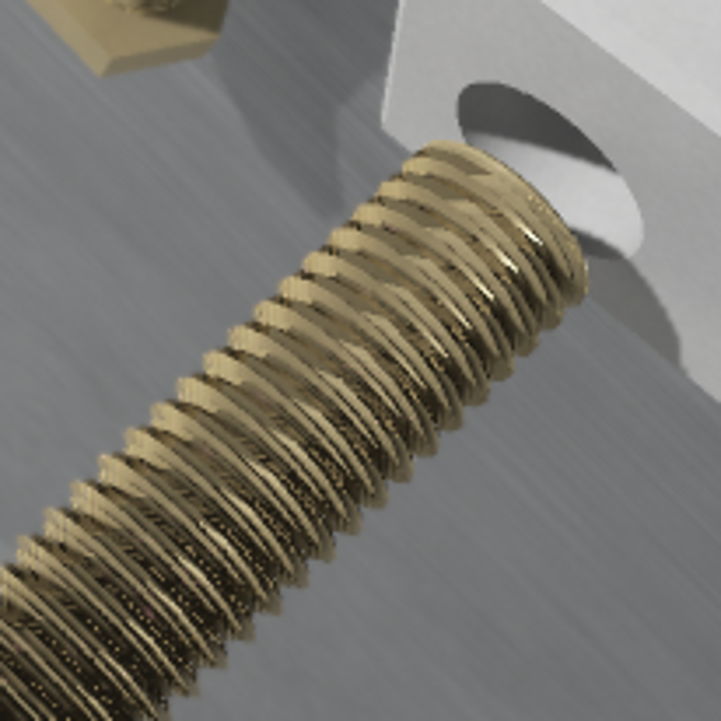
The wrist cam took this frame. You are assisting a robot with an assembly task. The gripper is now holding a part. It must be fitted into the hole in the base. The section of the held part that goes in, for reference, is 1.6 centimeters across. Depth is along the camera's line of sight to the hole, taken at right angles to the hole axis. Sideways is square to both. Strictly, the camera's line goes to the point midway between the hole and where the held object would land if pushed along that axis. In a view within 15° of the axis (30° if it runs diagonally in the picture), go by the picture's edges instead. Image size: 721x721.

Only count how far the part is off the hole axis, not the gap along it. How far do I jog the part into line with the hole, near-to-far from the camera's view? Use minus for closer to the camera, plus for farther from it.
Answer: +1.1 mm

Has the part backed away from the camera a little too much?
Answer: No
